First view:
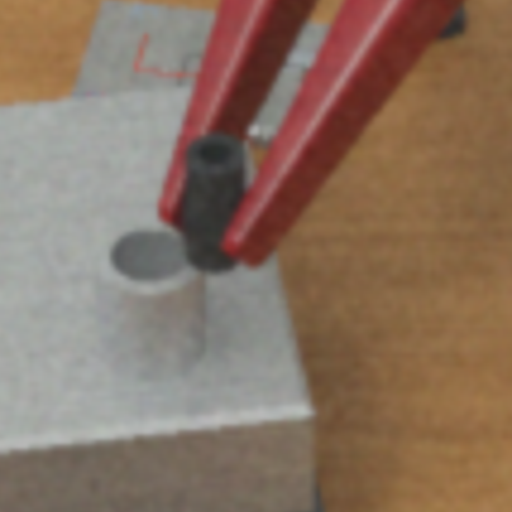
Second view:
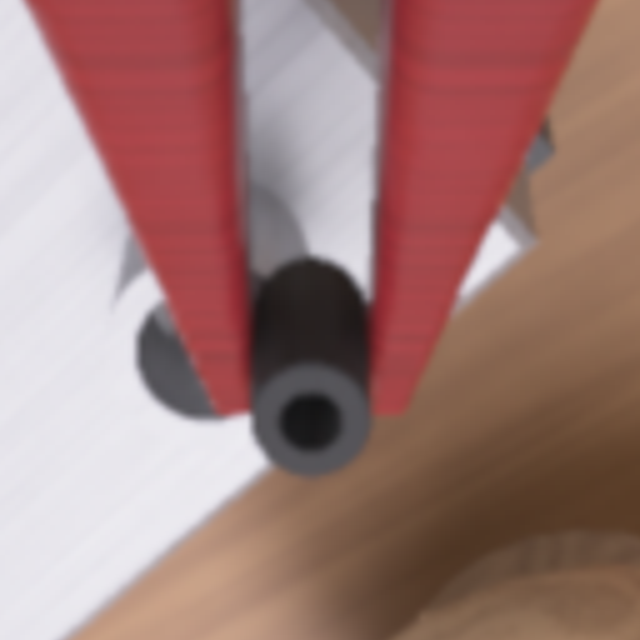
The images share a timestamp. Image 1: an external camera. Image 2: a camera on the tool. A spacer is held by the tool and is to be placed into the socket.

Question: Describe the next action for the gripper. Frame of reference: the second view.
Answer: Move the spacer 6.1 mm to the left and 4.0 mm away from the viewer. Then guide it straight in.
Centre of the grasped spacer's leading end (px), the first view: (214, 253)
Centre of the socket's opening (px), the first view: (149, 255)
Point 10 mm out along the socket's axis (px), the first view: (147, 187)
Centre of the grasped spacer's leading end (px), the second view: (310, 311)
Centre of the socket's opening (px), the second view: (205, 355)
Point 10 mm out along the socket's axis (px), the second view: (196, 429)
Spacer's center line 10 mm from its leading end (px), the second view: (310, 383)
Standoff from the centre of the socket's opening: 1.1 mm
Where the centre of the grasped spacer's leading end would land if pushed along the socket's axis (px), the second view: (311, 303)
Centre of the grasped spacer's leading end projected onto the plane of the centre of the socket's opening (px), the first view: (214, 260)

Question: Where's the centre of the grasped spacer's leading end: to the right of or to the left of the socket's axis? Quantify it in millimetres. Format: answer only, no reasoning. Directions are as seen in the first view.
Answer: Right, 7.2 mm

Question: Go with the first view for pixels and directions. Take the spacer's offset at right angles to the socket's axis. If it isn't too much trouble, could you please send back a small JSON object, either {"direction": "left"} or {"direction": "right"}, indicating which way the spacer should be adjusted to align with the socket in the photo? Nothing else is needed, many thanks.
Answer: {"direction": "left"}

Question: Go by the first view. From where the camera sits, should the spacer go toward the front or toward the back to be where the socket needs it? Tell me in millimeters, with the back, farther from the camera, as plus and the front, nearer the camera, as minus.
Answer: +1.0 mm

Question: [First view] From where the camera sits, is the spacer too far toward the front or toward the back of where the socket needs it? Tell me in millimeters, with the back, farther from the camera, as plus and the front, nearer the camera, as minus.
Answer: -1.0 mm
